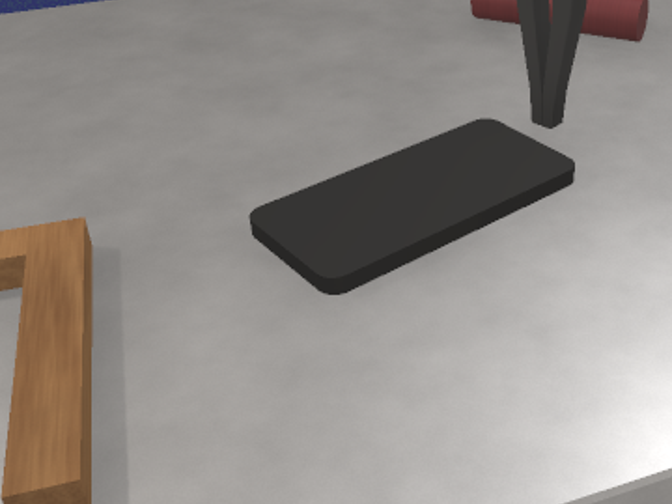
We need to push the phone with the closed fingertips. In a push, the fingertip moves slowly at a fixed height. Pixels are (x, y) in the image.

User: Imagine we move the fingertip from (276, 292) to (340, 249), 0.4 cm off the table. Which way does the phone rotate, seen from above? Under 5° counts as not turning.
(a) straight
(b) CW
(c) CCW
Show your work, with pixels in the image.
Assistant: In the image, it goes mostly right.
The center of mass is at (419, 195).
The push's line passes through the center of mass.
Pushing right, through the center of mass, slides it with almost no turn.
Answer: a
